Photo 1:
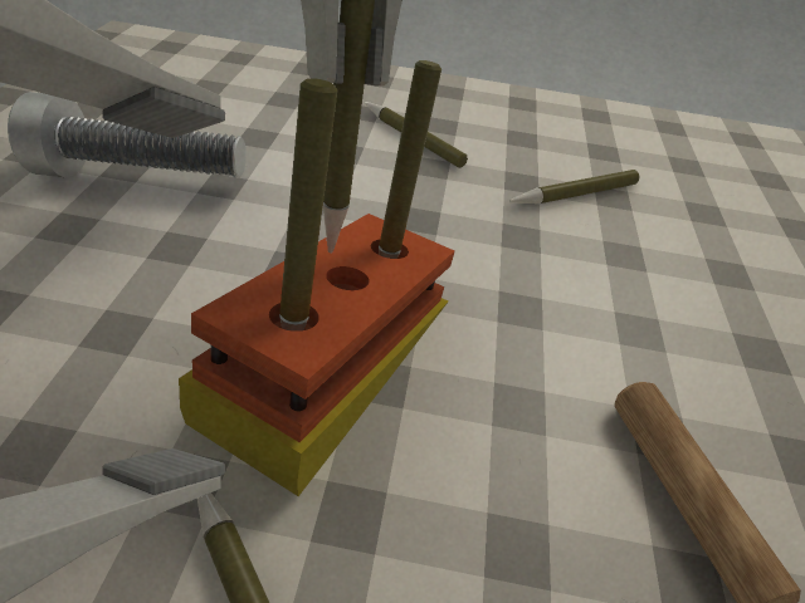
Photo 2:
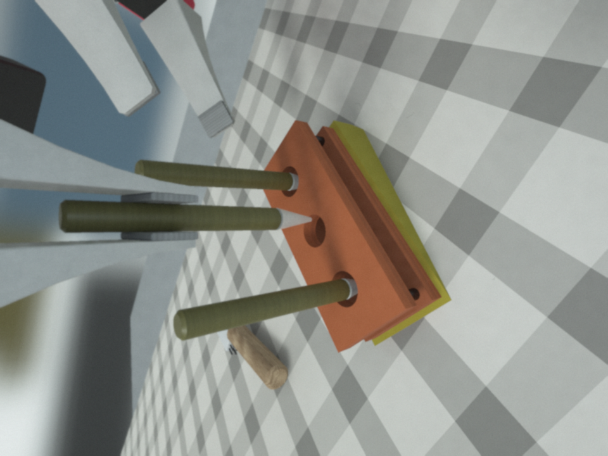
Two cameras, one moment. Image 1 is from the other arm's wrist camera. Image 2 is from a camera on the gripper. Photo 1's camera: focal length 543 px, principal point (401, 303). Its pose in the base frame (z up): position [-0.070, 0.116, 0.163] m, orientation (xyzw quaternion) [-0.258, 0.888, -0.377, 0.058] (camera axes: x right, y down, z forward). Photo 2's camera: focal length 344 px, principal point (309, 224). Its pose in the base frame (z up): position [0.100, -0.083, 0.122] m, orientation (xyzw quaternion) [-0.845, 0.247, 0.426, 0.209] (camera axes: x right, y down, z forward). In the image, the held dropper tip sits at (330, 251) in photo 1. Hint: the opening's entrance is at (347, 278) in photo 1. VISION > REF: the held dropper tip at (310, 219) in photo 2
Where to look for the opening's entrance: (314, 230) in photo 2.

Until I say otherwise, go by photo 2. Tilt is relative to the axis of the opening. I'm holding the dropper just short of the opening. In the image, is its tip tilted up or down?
Down
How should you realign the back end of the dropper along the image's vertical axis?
Tilt it down
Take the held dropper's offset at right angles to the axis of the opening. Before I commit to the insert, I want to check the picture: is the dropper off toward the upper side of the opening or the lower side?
It's off toward the upper side in the picture.
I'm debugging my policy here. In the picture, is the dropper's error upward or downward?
Upward
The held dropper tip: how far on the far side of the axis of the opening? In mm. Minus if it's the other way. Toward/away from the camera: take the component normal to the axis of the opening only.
-6.1
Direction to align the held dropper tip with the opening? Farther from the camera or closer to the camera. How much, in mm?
6.1 mm farther
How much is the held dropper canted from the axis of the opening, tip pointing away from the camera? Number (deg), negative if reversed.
0
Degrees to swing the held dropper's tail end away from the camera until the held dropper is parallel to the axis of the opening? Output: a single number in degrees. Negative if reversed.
0
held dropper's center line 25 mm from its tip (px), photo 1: (338, 182)
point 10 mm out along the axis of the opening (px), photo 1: (352, 253)
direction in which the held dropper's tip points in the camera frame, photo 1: [-0.17, 0.81, 0.57]
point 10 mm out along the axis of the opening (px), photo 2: (296, 231)
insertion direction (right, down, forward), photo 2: [0.75, -0.03, 0.66]
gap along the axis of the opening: 7.2 mm
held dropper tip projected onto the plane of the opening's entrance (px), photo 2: (323, 219)
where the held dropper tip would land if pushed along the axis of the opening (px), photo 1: (327, 269)
